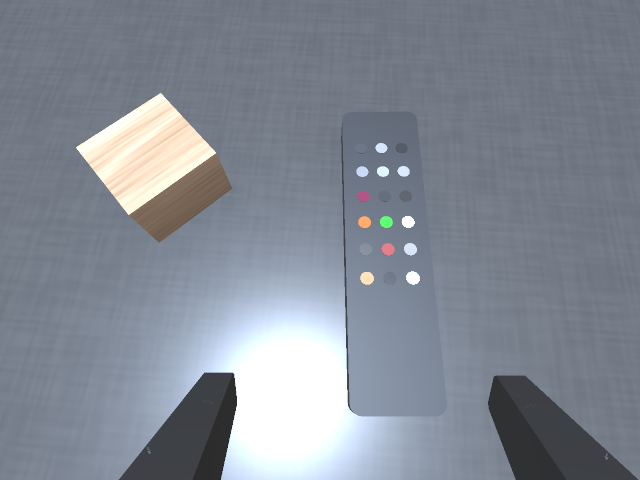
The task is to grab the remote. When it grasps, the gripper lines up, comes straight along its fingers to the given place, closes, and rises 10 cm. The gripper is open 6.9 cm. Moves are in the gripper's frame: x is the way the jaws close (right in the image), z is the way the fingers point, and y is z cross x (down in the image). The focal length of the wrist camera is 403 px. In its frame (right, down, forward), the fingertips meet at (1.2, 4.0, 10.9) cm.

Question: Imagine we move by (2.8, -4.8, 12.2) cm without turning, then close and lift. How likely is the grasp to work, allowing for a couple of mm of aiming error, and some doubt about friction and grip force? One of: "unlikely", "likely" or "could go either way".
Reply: unlikely

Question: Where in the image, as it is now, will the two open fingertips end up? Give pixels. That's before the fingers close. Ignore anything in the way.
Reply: (334, 132) and (472, 132)
